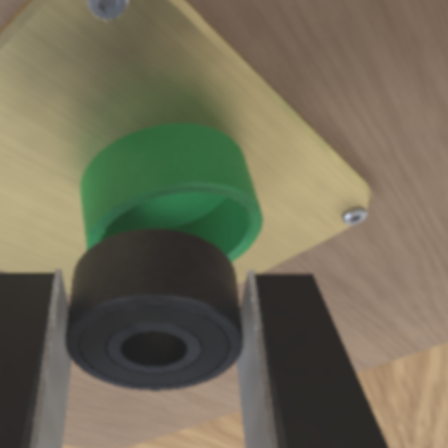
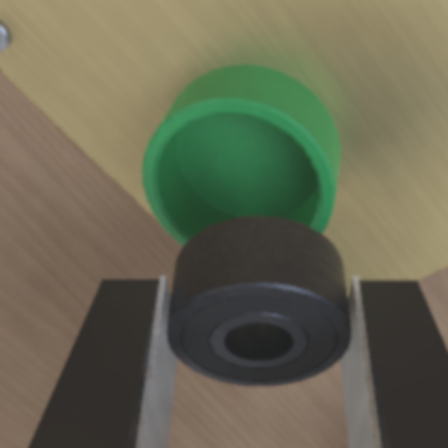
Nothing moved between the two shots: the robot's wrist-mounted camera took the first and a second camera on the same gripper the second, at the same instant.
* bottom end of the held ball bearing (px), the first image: (154, 285)
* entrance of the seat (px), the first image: (175, 241)
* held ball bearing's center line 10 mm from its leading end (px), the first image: (154, 345)
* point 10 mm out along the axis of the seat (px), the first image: (187, 296)
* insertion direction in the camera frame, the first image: [-0.15, -0.86, 0.49]
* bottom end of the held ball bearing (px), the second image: (259, 276)
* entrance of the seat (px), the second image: (236, 193)
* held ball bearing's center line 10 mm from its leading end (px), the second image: (258, 338)
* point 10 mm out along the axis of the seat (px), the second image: (221, 235)
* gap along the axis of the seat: 10.5 mm
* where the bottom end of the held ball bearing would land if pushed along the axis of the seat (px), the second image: (270, 231)
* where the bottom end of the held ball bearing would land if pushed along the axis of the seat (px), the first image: (143, 224)

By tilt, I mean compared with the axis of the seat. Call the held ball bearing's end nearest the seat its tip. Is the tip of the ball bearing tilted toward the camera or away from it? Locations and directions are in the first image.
away

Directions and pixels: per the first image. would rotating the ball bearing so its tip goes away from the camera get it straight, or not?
no

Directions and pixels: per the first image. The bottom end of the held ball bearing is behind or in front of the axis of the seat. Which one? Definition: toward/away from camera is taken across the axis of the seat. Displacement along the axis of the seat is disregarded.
in front

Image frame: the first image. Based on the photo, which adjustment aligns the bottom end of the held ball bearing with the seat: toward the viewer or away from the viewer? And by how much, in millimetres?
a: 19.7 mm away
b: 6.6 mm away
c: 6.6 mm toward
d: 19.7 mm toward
b

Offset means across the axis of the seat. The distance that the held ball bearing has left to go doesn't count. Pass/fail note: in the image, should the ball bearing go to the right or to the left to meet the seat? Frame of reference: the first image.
To the right

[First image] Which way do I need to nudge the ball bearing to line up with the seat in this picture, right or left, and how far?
Right, 4.3 mm

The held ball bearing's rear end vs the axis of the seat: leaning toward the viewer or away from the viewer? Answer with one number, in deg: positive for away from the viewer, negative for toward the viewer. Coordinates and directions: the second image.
7
